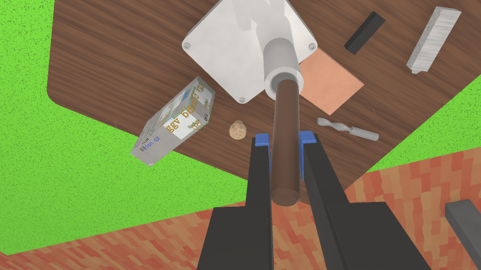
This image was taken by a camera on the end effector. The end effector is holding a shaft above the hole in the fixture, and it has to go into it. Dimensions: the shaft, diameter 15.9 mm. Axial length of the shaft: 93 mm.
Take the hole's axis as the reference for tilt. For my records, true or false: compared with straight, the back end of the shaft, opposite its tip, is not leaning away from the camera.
False
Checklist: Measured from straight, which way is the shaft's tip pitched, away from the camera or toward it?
The tip is pitched 7.7° toward the camera.
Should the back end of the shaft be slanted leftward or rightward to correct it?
It should be slanted rightward.
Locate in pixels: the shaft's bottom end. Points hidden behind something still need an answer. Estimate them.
(287, 86)
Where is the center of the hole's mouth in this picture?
(283, 85)
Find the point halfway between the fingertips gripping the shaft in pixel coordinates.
(284, 151)
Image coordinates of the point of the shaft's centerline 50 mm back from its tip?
(286, 137)
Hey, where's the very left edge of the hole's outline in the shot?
(271, 87)
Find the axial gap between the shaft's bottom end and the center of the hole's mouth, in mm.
3.5 mm
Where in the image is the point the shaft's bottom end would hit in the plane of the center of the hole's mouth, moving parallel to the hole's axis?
(287, 84)
